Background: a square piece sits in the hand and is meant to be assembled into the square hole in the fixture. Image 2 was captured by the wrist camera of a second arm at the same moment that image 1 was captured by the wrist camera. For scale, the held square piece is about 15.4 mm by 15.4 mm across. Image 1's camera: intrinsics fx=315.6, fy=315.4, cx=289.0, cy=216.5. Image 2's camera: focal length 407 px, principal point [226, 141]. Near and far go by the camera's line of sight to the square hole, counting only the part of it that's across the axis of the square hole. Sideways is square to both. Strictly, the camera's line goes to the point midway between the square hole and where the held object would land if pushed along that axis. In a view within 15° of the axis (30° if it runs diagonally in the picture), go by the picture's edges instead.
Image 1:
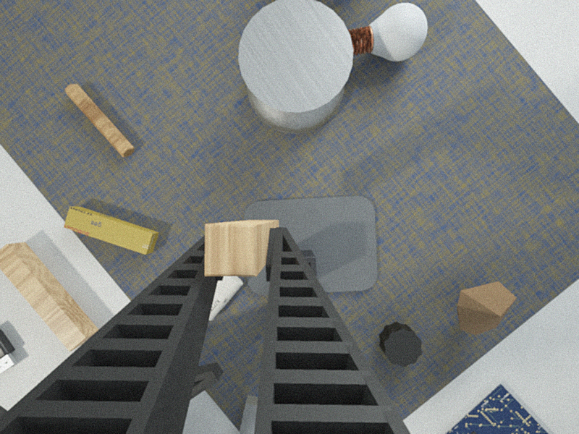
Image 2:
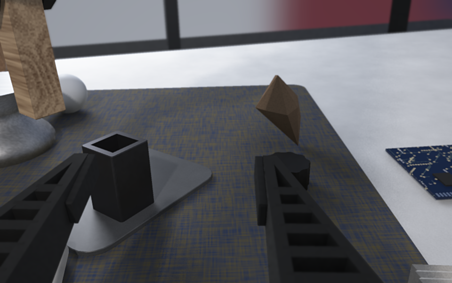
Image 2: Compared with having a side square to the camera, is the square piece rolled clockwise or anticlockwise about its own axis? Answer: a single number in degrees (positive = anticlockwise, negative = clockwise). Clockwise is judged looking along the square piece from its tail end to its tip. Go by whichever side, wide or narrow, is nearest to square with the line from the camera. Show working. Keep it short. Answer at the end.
Across its tip, its midline runs from [29, 116] to [56, 108]
Square to the camera, that would run from [27, 115] to [58, 109]
So it's rolled about 25° anticlockwise
Final answer: 25

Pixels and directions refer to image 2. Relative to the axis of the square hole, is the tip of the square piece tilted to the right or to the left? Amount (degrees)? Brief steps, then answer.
Tip at [43, 112]
50 mm back along its center line: [16, 4]
If it were straight, that would be at [19, 3]
The difference has a component of 2.9 px to the left
At about 2.53 px/mm, that's 2.9 / 2.53 = 1.1 mm
Its tail end leans asin(1.1 / 50) = 1° that way, so its tip points to the right
Final answer: right, 1°

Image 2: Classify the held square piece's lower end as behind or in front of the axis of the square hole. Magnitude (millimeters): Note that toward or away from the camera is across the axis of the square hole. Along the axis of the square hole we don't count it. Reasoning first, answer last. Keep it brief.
Tip at [43, 112], square hole at [114, 142]
Gap along the axis ≈ 15.7 mm
Pushed straight in, it lands at [49, 142]
Its miss has a component of 11.2 px away from the viewer
Scale that way ≈ 0.77 px/mm
Offset = 11.2 / 0.77 = 14.5 mm
Final answer: behind, 14.5 mm

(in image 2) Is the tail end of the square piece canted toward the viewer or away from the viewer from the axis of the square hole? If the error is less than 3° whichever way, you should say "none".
none

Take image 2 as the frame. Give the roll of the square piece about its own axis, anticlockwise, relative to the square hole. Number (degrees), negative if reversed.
-4

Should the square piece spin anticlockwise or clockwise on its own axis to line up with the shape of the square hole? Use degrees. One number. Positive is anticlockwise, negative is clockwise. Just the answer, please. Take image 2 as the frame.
4

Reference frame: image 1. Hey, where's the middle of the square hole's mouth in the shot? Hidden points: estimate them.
[297, 276]

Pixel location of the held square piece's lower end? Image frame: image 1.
[265, 233]

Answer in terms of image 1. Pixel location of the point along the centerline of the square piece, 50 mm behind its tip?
[251, 240]

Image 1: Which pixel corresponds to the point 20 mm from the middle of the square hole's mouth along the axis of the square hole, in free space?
[298, 283]

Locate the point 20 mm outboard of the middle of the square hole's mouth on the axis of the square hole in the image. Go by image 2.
[109, 104]

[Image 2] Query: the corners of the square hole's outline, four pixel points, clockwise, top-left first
[90, 144], [116, 133], [139, 140], [112, 152]

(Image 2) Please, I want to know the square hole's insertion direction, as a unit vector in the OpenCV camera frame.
[0.02, 0.91, 0.41]

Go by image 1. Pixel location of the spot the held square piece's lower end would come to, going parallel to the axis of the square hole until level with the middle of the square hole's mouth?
[267, 232]

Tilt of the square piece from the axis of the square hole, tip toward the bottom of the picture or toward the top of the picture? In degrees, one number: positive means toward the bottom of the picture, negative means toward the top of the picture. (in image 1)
0
